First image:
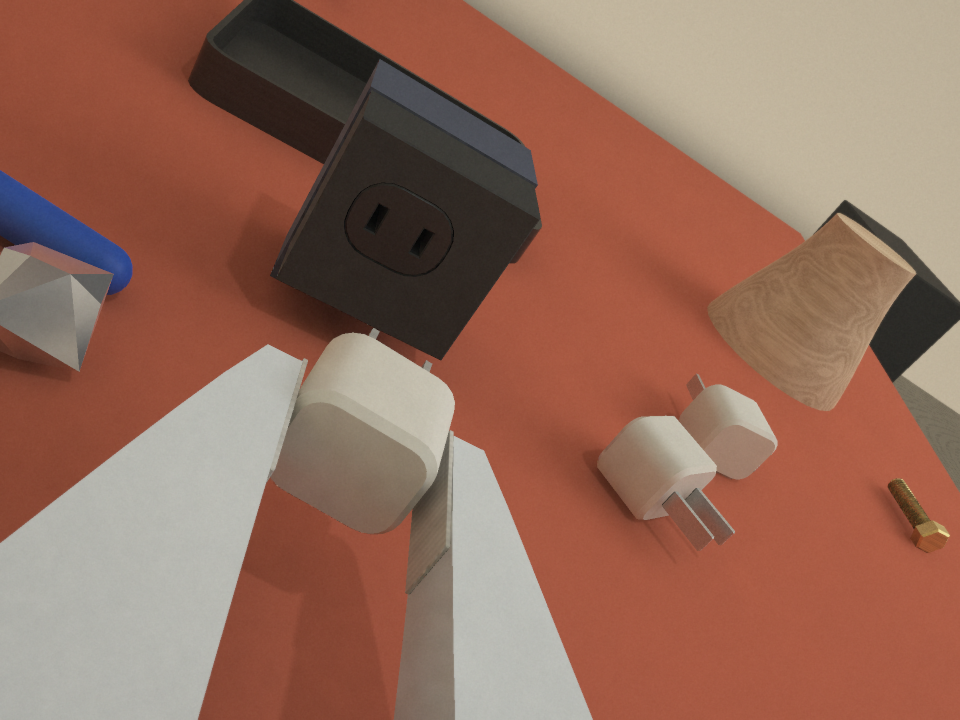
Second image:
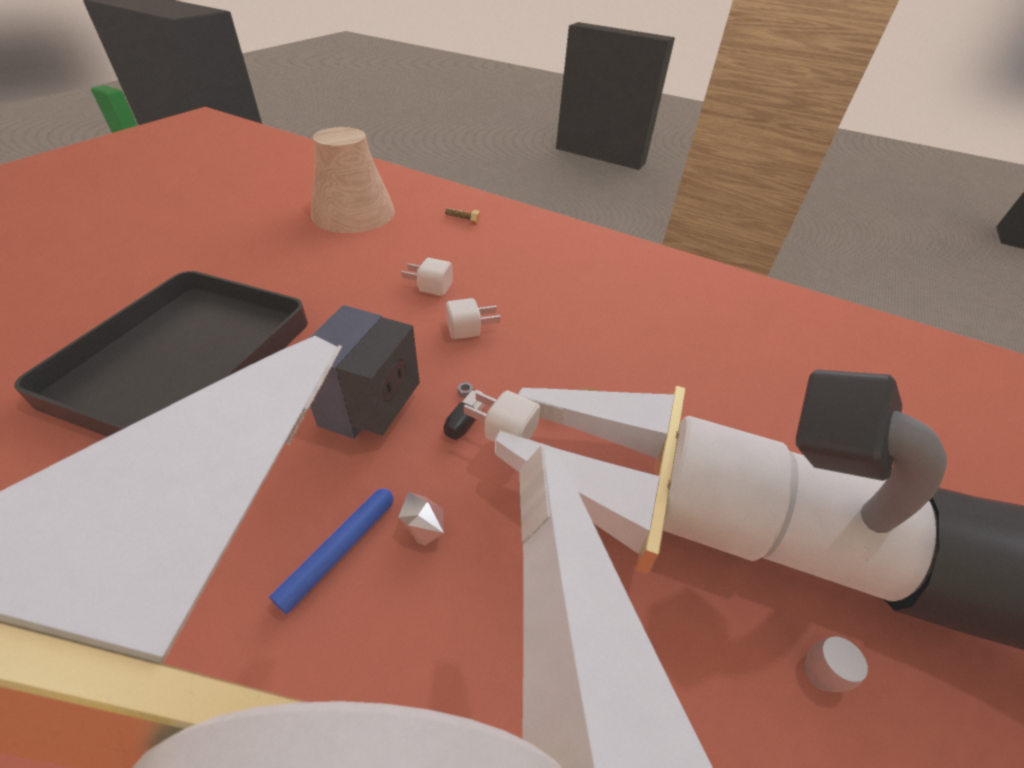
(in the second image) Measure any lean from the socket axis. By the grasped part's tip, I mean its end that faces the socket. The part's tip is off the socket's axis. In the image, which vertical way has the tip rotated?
Up
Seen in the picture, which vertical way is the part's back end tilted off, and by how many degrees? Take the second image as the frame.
Down, 7°
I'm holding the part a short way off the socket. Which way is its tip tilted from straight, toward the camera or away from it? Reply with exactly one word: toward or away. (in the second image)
away
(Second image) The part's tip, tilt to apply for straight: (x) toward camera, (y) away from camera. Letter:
x
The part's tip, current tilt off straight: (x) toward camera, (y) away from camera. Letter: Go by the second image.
y
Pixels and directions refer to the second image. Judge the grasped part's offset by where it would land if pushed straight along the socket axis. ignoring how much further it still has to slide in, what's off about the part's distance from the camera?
it's too far
